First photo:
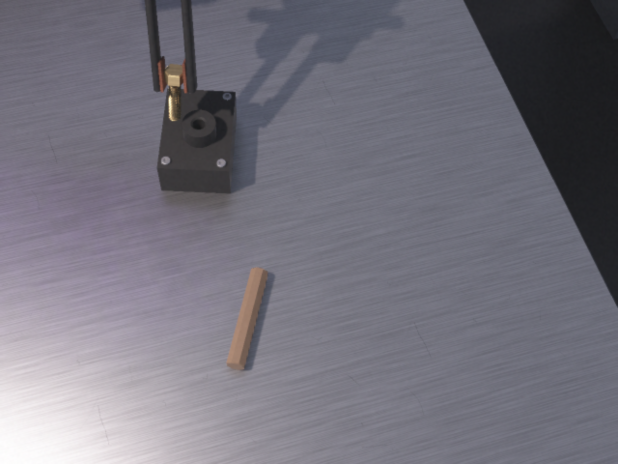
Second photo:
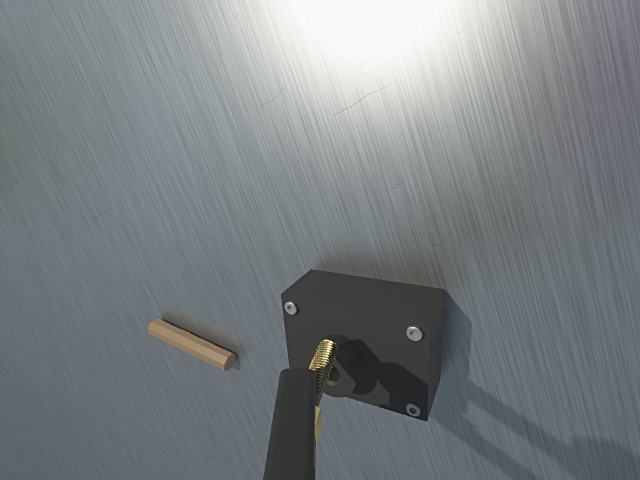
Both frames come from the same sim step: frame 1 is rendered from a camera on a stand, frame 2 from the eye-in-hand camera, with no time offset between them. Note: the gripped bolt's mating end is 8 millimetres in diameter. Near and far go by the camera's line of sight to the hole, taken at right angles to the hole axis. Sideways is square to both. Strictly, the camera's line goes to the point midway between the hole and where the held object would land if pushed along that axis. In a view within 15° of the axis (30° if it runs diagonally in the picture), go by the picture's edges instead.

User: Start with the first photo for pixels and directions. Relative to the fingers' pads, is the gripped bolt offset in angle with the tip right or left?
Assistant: left
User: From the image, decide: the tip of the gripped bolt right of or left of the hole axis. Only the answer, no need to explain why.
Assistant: left
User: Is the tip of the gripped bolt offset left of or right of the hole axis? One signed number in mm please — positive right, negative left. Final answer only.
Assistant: -15.1
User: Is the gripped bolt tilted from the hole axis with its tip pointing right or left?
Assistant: left
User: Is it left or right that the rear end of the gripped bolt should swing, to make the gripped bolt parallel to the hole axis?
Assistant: left
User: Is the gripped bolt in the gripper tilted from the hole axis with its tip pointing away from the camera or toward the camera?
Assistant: toward
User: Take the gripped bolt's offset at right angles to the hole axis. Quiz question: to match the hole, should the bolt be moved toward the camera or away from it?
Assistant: Toward it
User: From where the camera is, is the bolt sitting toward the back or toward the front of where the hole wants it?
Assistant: back
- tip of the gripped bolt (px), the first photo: (174, 117)
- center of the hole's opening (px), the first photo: (198, 123)
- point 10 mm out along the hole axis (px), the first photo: (197, 114)
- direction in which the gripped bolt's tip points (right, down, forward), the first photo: [-0.12, 0.63, 0.76]
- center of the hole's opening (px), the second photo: (329, 374)
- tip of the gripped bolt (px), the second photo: (328, 347)
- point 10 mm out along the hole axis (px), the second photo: (318, 390)
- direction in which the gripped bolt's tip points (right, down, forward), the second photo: [0.27, -0.41, 0.87]
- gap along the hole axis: 2.9 mm
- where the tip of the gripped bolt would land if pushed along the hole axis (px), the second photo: (331, 343)
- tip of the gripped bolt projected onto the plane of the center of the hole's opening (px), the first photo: (175, 119)
